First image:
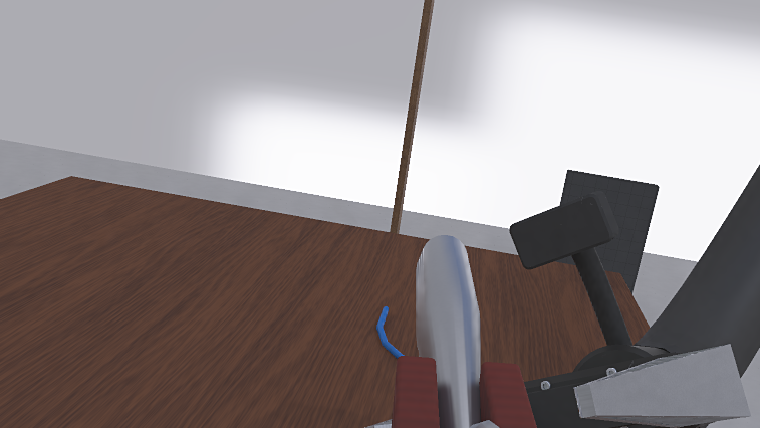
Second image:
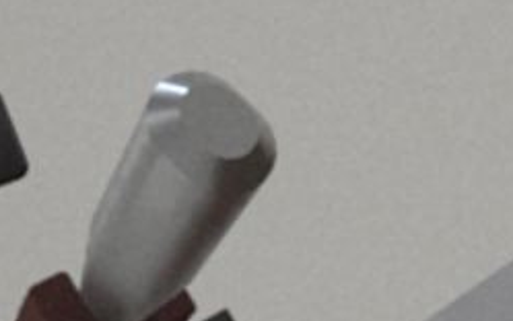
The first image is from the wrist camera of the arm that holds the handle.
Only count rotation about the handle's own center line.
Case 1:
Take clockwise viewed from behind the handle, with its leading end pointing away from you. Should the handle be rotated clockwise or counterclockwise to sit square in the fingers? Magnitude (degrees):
15° counterclockwise
